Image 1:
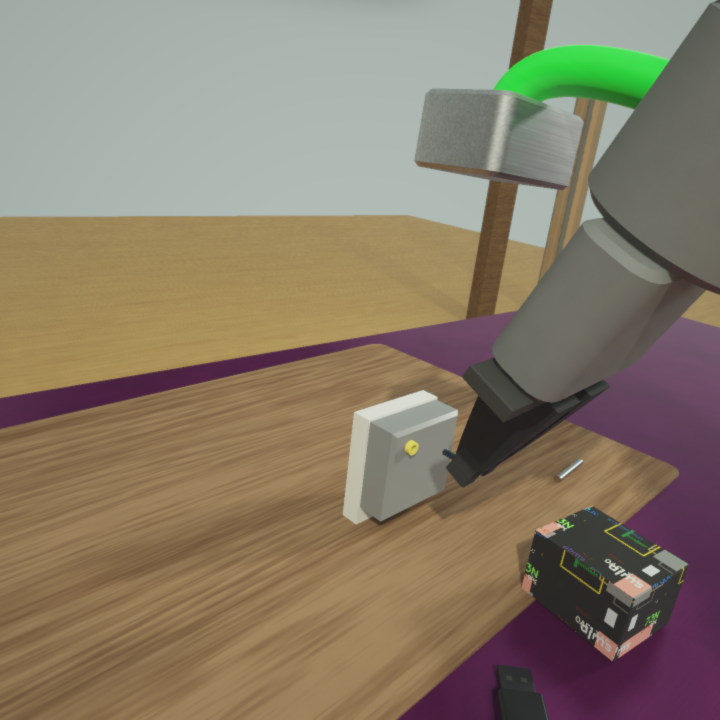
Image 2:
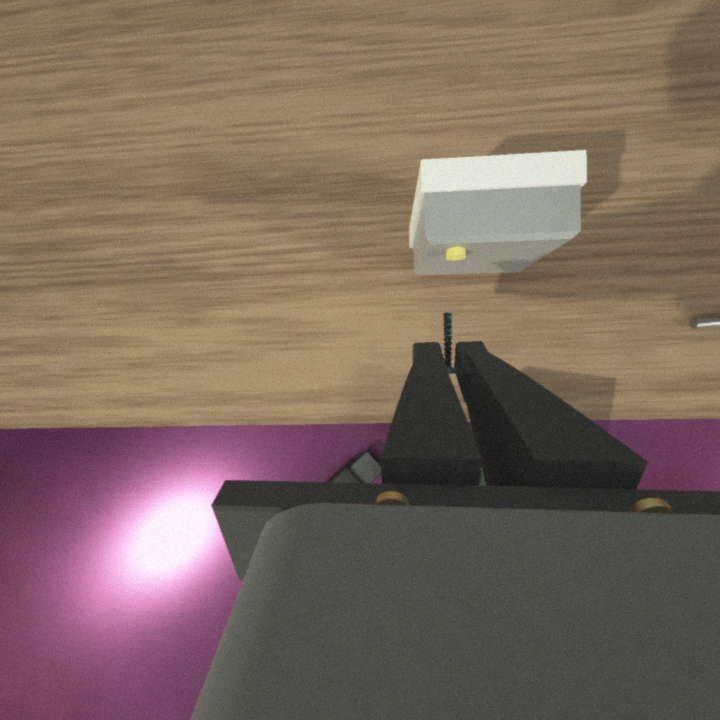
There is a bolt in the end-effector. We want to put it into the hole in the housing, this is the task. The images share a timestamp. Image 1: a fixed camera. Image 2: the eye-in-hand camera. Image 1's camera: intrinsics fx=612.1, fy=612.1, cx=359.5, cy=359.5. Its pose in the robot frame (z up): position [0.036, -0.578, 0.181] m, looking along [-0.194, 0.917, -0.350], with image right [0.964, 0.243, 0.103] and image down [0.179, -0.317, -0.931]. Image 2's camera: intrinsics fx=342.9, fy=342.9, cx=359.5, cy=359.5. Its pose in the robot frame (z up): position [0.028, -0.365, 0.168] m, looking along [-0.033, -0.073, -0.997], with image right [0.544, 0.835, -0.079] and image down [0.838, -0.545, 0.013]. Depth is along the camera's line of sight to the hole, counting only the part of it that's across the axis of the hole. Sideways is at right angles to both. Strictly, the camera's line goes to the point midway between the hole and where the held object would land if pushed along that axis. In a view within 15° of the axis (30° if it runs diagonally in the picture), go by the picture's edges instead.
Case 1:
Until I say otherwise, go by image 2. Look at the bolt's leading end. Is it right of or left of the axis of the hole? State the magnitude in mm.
Left, 2.7 mm

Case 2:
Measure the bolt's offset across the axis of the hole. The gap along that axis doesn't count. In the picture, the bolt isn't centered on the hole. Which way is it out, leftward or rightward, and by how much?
Leftward, 2.7 mm

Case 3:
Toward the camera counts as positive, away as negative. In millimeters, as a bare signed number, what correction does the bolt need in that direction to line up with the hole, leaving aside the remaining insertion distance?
-10.1

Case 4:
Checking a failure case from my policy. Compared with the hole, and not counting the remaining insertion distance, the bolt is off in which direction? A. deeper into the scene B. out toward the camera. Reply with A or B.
B

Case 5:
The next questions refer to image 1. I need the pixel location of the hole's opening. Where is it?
(413, 449)

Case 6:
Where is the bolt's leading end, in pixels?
(444, 451)

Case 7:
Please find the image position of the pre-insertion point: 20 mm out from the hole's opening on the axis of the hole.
(447, 468)

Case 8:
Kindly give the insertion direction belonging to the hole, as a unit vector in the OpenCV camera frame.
[-0.69, -0.32, 0.65]

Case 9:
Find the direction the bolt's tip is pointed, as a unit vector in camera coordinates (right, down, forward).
[-0.68, -0.31, 0.66]

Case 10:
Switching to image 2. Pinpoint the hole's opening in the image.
(455, 257)

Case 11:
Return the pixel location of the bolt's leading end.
(447, 312)

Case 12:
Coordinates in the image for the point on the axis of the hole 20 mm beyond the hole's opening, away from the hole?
(456, 316)

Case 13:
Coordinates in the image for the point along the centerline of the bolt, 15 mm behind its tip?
(448, 359)

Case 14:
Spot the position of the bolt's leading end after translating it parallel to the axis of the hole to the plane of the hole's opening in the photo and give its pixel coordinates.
(447, 249)

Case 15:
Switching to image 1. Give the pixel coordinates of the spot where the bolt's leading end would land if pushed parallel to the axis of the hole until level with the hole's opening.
(409, 433)
